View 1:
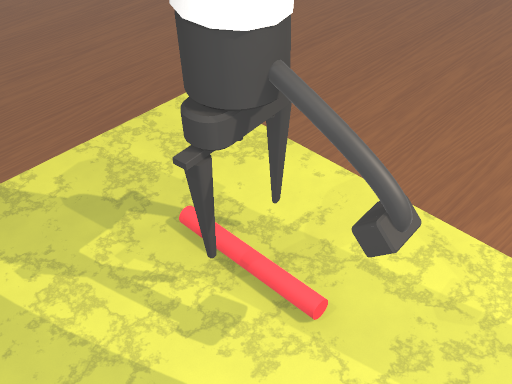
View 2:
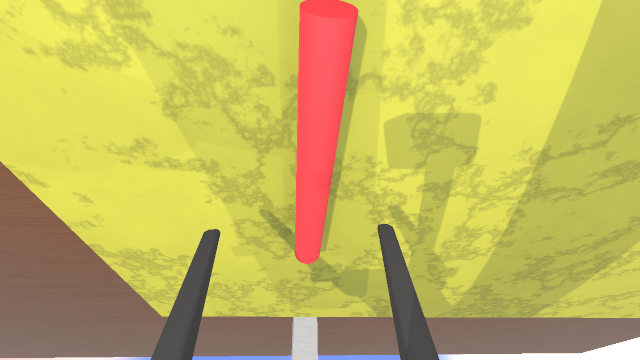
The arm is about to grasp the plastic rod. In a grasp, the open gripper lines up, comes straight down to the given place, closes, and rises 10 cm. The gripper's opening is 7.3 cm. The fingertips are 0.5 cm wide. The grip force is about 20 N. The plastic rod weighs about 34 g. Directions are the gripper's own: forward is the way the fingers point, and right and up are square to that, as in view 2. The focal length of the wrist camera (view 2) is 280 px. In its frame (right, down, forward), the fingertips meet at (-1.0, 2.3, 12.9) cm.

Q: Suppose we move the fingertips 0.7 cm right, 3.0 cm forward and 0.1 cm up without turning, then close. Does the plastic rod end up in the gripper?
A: Yes.

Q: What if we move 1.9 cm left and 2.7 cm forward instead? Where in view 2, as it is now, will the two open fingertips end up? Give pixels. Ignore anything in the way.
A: (194, 188) and (333, 184)

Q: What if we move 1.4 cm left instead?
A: (189, 232) and (347, 227)

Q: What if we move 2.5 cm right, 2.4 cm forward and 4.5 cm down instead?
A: (287, 235) and (400, 232)

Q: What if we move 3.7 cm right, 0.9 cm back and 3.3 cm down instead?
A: (304, 277) and (441, 273)

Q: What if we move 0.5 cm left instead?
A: (207, 231) and (365, 227)

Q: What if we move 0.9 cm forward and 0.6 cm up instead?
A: (220, 208) and (376, 203)

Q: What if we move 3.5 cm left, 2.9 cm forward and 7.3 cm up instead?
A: (73, 43) and (290, 37)

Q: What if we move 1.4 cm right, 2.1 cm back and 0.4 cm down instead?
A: (245, 277) and (417, 272)
